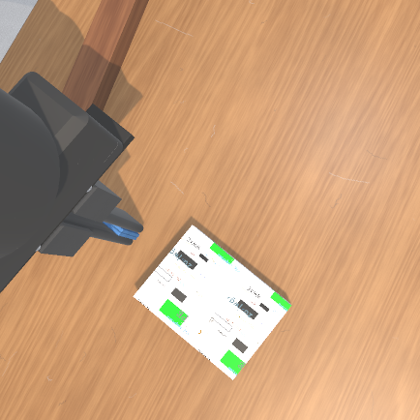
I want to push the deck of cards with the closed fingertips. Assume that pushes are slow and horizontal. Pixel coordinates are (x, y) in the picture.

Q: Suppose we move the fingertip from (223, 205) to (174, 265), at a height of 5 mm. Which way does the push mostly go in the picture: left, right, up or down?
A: down

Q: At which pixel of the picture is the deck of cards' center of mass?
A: (214, 300)

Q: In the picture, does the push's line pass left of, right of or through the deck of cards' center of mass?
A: Left of it

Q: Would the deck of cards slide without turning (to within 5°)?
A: No
